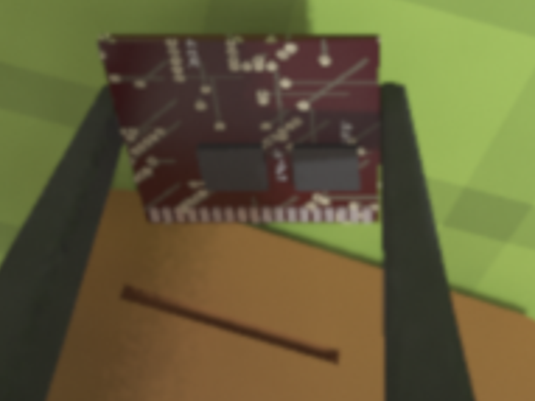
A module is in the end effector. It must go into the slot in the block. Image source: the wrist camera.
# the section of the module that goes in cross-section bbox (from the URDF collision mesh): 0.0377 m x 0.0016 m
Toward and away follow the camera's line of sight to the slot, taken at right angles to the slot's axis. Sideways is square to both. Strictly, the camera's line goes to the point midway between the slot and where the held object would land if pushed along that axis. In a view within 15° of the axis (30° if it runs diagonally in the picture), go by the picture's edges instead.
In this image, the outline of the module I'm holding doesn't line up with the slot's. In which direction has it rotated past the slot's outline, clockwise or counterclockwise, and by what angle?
Counterclockwise, 6°.
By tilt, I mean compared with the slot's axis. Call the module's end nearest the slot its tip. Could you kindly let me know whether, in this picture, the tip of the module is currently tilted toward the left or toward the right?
The tip is tilted toward the right.
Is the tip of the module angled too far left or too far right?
Too far right
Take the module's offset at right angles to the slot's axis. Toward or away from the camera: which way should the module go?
Toward the camera
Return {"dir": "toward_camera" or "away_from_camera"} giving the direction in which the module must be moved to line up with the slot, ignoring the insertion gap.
{"dir": "toward_camera"}
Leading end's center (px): (263, 218)
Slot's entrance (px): (232, 324)
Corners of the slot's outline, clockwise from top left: (124, 283), (340, 350), (338, 365), (118, 298)
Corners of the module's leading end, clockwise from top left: (149, 214), (379, 214), (379, 223), (147, 223)
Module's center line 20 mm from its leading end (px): (252, 138)
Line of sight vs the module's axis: 34 deg
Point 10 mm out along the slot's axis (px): (248, 297)
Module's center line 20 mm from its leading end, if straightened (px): (301, 149)
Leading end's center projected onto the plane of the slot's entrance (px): (234, 273)
